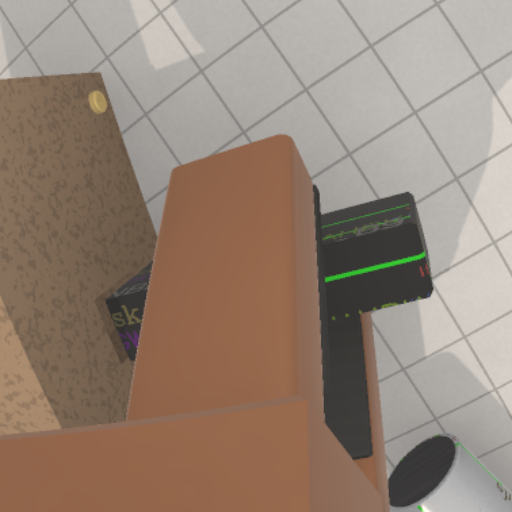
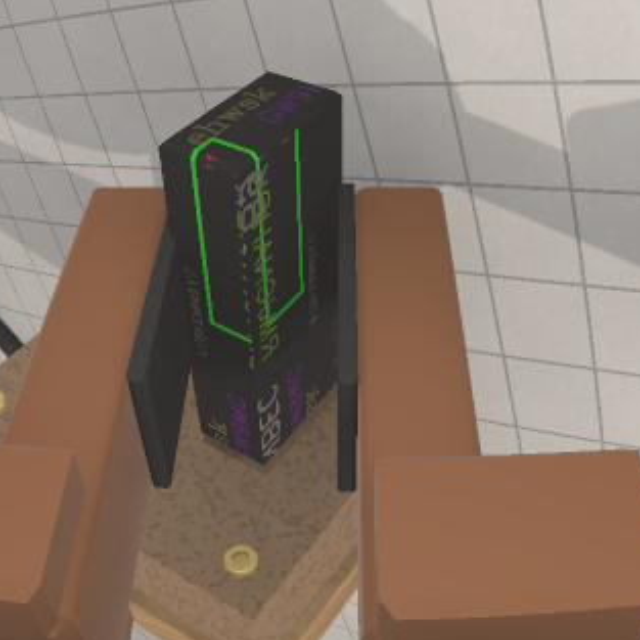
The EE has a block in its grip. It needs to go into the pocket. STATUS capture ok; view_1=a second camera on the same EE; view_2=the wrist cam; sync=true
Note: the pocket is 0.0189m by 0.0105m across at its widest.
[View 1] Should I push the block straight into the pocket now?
Yes. It's lined up and straight, so guide it straight in.

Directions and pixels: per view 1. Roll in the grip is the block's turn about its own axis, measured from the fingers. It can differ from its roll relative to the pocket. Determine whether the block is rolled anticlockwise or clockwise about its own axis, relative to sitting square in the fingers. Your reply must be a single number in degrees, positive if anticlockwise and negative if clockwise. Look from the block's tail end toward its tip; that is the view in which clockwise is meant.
-31.9
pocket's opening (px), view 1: x=134, y=308
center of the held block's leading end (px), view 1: x=139, y=307
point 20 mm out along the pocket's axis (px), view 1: x=249, y=280
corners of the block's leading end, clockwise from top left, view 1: x=105, y=302, x=151, y=264, x=168, y=311, x=127, y=355
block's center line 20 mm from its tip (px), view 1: x=257, y=279
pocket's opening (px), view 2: x=275, y=411
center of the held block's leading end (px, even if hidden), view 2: x=273, y=407
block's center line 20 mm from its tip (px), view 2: x=265, y=294
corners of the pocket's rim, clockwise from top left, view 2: x=283, y=354, x=346, y=383, x=266, y=475, x=200, y=440
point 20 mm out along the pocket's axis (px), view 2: x=267, y=300
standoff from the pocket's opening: 1.2 mm
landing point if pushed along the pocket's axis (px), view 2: x=274, y=413
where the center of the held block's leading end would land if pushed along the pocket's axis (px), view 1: x=133, y=308

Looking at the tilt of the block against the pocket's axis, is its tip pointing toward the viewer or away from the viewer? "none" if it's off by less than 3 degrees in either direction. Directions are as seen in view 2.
none
